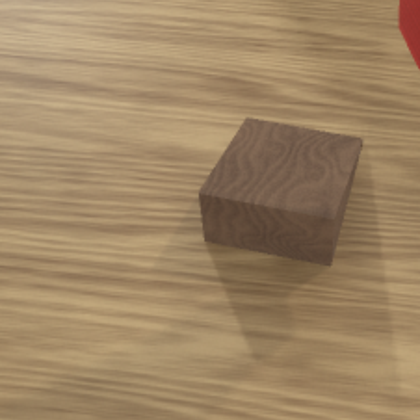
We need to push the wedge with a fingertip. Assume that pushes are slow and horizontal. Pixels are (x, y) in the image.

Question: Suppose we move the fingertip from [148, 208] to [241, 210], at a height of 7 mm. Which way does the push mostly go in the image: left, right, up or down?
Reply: right

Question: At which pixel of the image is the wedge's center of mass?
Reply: [281, 191]

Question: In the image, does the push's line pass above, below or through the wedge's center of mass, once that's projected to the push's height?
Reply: Below it

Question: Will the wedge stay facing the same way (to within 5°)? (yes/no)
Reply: no
